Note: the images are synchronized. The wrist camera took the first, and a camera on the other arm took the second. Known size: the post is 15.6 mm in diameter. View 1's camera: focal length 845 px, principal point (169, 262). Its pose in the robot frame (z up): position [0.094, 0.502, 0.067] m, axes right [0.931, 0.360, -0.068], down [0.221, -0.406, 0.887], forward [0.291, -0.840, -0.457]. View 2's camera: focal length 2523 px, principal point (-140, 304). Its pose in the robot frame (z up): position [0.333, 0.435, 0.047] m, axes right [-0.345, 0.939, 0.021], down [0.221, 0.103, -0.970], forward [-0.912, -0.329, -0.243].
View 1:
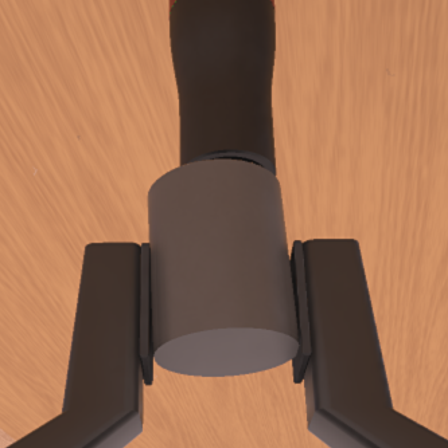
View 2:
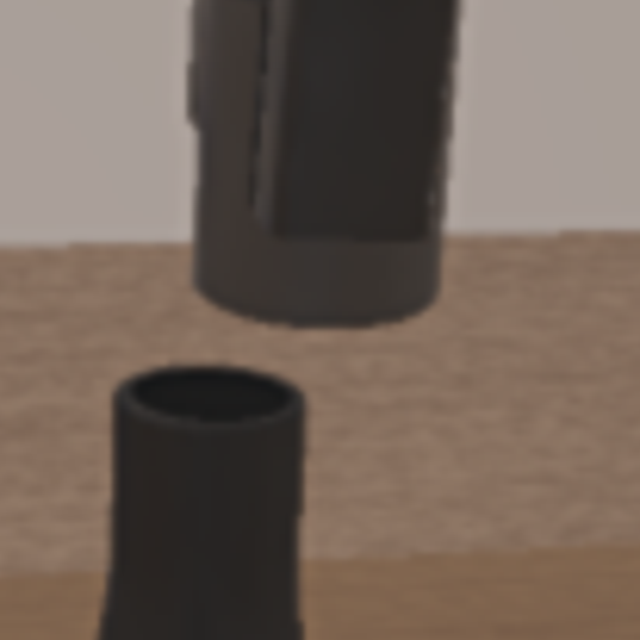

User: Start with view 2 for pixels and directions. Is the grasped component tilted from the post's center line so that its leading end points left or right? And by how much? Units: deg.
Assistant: 0°

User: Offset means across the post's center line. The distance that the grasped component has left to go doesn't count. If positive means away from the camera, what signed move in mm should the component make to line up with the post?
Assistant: -4.4 mm

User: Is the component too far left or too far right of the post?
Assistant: right

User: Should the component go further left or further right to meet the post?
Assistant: left

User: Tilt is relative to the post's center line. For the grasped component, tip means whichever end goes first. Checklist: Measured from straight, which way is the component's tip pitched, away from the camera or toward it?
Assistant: The tip is pitched 2° away from the camera.
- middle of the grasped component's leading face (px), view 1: (213, 193)
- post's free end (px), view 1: (228, 177)
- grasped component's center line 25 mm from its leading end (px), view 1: (226, 352)
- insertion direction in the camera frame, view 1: [0.00, -0.90, 0.43]
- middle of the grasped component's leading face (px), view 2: (314, 287)
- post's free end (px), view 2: (210, 393)
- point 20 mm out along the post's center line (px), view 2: (220, 153)
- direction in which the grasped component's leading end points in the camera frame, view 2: [0.01, 0.94, 0.35]
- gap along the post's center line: 8.0 mm
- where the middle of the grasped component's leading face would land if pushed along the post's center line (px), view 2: (309, 380)
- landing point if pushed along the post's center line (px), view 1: (212, 148)
